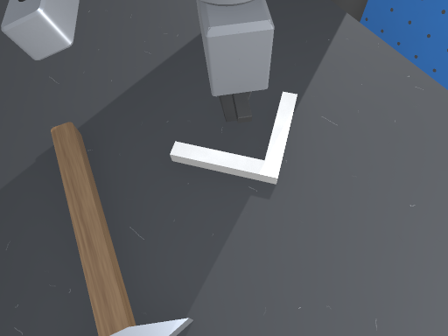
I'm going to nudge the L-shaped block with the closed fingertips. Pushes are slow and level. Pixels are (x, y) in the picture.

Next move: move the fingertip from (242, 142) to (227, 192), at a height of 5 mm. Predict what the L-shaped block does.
It slides, and turns counterclockwise by about 15° (seen from above).
